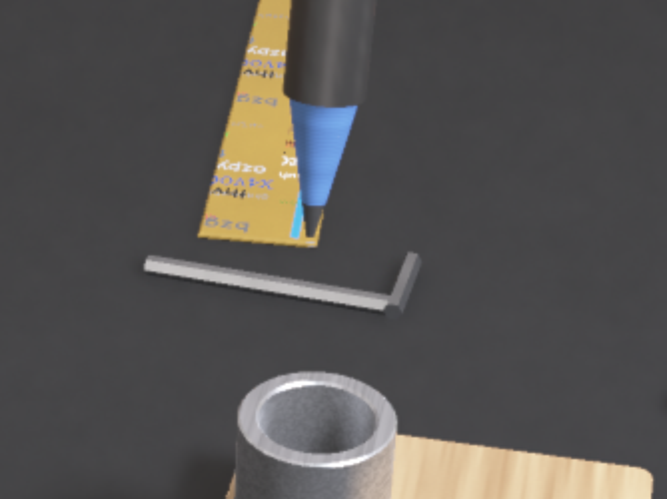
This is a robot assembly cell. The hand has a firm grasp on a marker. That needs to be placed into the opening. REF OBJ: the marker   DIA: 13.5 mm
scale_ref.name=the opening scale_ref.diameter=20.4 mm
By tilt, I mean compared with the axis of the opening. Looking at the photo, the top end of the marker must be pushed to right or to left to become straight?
left

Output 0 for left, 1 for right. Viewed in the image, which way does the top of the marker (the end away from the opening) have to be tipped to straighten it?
0

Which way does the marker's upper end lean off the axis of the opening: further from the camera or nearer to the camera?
further

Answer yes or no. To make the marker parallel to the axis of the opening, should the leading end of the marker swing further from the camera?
yes

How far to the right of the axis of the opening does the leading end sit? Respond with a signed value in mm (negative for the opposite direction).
-3

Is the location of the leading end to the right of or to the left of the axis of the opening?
left

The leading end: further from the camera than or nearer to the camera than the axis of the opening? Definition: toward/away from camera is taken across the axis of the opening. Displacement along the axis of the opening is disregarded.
nearer

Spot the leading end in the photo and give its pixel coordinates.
[310, 236]

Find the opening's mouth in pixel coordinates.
[317, 416]

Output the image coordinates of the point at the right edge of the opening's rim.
[376, 420]

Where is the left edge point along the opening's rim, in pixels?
[258, 413]

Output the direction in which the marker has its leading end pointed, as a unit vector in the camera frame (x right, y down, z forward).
[-0.08, 0.93, 0.36]

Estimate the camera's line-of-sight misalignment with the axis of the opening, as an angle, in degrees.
53.9

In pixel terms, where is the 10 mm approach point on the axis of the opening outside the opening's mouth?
[319, 369]

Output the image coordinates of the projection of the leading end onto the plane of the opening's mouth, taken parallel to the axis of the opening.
[299, 424]
